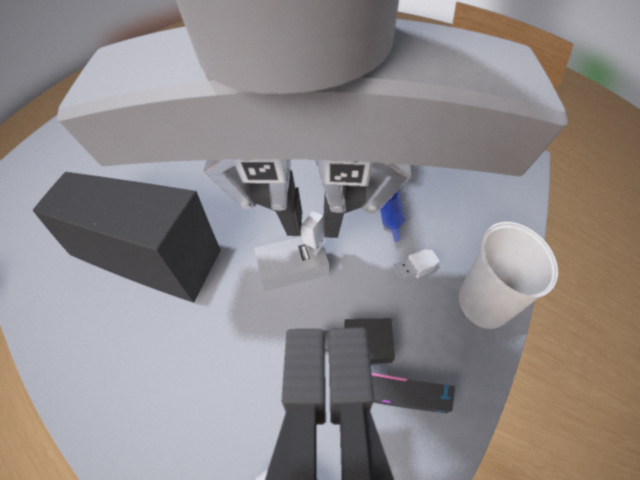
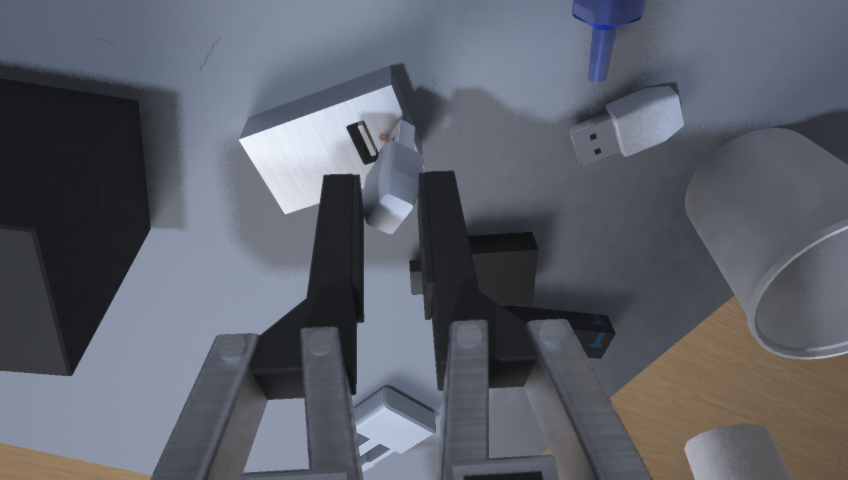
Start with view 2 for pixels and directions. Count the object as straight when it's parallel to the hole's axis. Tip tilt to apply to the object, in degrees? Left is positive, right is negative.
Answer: +4°
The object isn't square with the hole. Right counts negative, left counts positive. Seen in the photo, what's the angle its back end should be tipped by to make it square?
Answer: -4°
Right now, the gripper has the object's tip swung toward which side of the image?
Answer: Right
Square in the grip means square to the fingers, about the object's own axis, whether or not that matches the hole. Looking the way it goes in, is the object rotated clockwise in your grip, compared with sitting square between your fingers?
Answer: Yes
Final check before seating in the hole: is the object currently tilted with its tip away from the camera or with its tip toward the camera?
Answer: It is tilted with its tip 7° toward the camera.
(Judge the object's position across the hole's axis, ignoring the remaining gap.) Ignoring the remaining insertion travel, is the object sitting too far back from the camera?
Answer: No.
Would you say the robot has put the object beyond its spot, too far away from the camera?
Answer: No
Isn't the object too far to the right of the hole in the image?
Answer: Yes
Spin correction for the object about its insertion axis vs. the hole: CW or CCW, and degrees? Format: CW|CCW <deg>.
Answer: CCW 50
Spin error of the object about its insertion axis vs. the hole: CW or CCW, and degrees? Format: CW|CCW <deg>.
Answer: CW 50
